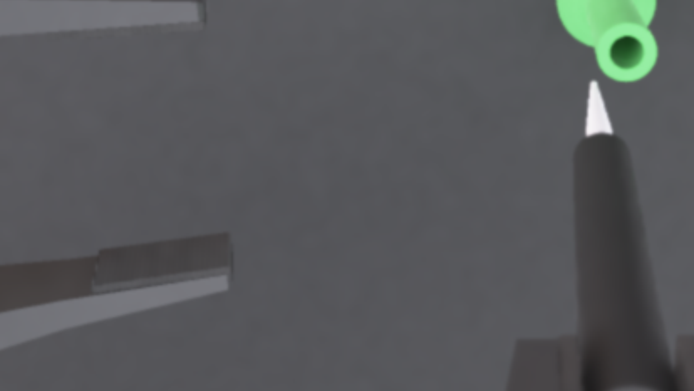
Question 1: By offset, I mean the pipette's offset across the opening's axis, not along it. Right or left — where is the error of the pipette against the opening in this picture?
Left

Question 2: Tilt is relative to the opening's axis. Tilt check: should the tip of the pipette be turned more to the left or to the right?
left

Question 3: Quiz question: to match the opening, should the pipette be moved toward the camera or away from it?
Toward it

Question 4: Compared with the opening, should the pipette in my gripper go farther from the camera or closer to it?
It should go closer to the camera.
